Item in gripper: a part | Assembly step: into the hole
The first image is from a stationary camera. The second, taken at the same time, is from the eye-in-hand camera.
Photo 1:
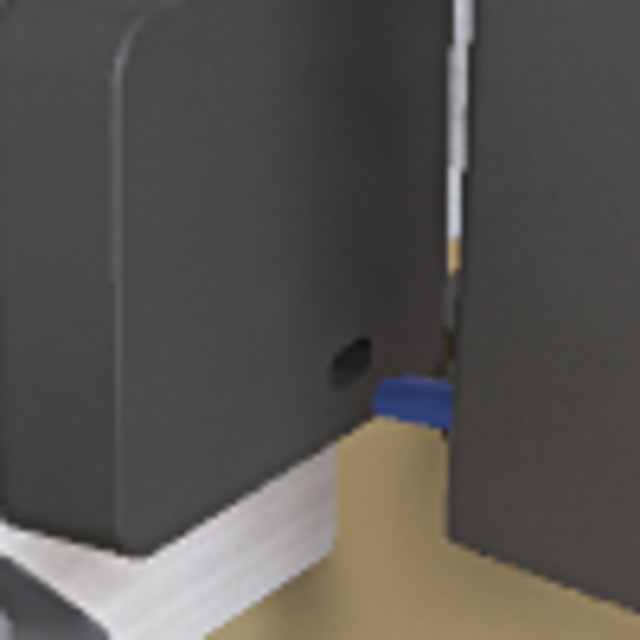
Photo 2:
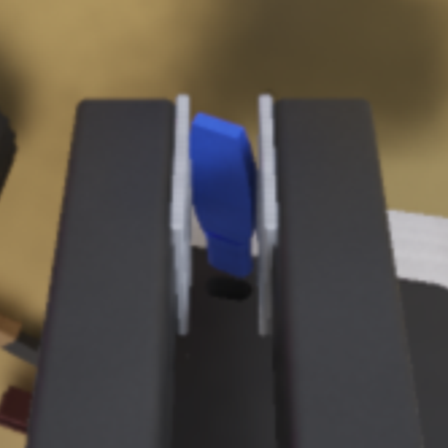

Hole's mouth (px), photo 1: [351, 363]
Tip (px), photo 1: [392, 395]
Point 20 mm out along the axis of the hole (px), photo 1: [545, 408]
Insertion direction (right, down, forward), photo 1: [-0.92, -0.23, 0.32]
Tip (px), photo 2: [230, 263]
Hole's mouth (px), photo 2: [228, 288]
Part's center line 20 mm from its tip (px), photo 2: [224, 194]
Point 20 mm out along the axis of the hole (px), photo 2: [225, 220]
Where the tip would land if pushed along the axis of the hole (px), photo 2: [231, 277]
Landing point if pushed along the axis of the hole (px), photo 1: [349, 386]
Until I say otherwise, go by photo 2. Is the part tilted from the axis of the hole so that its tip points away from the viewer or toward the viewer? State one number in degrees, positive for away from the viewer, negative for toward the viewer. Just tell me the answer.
1.4
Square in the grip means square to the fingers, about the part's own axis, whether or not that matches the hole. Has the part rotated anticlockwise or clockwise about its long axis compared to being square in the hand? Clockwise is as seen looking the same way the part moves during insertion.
Clockwise
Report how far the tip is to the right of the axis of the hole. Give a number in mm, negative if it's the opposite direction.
0.6
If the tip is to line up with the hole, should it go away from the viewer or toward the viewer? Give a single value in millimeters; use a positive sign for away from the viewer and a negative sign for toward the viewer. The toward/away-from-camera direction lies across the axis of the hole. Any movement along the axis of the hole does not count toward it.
-2.0
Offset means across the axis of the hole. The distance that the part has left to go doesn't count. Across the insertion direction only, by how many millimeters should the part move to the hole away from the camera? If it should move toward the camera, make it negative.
-2.0 mm
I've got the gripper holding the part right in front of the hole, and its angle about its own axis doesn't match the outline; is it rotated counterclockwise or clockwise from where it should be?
It's rotated 13.7° clockwise from where it should be.
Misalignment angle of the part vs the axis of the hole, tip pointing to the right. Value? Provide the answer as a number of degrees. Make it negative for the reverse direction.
1.7
